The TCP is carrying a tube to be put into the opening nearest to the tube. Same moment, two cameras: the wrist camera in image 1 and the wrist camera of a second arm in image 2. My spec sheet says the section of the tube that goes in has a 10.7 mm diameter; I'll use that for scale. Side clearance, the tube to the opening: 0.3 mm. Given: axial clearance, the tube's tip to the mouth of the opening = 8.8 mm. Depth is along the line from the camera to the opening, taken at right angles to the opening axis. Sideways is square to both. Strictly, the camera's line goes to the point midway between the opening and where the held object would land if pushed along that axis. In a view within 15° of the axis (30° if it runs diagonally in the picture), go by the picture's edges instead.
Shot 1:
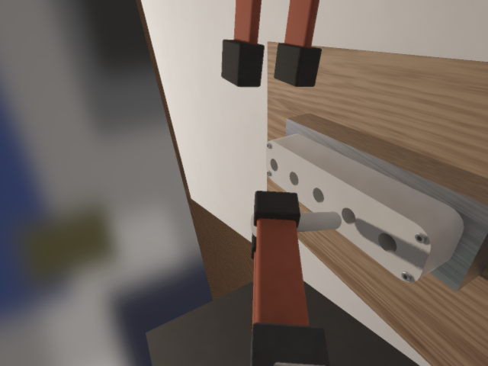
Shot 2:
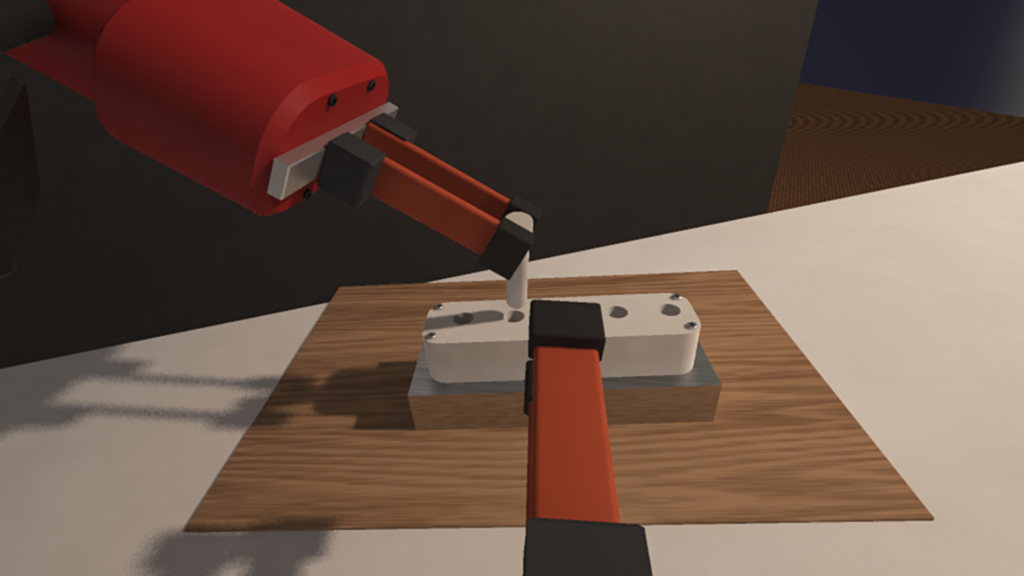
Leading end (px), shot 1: x=335, y=220
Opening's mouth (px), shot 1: x=348, y=216
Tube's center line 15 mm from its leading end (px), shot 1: x=316, y=221
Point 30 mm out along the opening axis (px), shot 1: x=309, y=233
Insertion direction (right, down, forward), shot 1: [0.88, -0.28, 0.39]
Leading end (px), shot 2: x=516, y=301
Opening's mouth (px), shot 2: x=514, y=316
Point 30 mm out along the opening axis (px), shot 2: x=510, y=267
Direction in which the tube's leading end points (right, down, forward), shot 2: [-0.01, 0.65, 0.76]
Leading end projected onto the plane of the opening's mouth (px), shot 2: x=517, y=315
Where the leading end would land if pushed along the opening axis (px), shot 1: x=346, y=215

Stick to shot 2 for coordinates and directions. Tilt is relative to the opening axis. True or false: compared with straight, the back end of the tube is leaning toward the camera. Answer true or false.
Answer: true

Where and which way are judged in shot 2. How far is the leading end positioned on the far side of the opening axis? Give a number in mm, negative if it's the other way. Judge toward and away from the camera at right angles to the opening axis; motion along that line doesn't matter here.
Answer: 0.6

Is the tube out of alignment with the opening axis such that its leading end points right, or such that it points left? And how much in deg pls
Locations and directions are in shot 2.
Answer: 3 deg left

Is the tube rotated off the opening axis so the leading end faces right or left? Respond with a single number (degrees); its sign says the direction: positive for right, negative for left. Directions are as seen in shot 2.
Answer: -3

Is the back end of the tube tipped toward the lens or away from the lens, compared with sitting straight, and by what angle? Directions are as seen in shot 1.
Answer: Toward the lens, 11°

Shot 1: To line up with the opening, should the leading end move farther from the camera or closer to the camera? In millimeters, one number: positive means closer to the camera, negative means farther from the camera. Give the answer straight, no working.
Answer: 1.7

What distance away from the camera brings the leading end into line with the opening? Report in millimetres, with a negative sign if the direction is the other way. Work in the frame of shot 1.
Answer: -1.7
